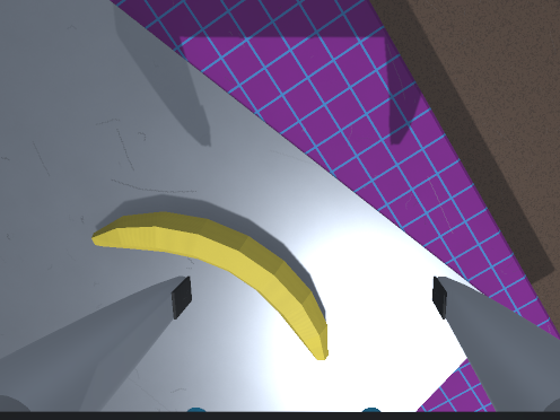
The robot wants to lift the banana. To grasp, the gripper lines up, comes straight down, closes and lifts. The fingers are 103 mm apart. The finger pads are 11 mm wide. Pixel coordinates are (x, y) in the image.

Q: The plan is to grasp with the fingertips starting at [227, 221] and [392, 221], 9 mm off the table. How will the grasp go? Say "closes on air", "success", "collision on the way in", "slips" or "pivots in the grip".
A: collision on the way in
